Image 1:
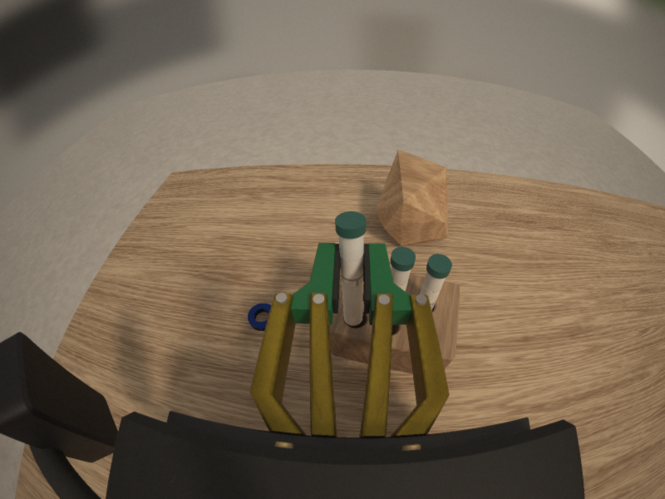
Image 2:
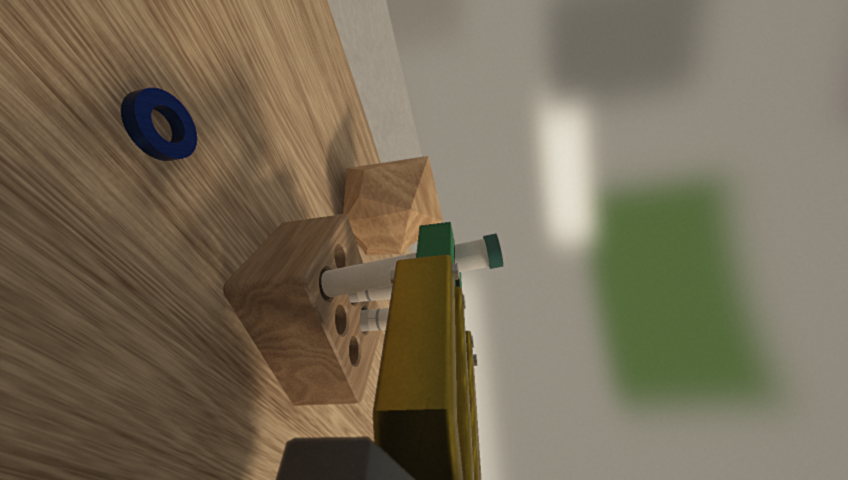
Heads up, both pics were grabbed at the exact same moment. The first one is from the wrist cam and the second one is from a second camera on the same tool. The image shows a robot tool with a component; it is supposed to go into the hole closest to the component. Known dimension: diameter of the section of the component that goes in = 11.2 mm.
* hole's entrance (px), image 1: [355, 317]
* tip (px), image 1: [353, 318]
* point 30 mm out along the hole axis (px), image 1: [357, 289]
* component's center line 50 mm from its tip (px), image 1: [351, 258]
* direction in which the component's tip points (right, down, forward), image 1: [0.06, 0.76, 0.65]
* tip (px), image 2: [327, 284]
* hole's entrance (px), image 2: [327, 284]
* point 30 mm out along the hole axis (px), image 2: [395, 277]
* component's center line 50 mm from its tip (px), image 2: [443, 261]
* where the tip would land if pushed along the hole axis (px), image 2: [325, 284]
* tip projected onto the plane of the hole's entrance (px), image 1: [353, 319]

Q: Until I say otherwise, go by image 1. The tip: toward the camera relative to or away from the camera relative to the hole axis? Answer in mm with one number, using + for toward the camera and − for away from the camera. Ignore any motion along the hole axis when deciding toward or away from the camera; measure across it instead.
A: +1.4

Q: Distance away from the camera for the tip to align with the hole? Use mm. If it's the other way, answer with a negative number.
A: +1.4

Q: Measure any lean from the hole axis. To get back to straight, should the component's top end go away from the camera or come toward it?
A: Toward

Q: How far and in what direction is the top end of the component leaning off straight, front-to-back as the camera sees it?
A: 5° away from the camera

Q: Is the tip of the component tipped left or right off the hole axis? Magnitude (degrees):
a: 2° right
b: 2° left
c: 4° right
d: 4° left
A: a

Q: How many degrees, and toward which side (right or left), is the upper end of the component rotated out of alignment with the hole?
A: 2° to the left
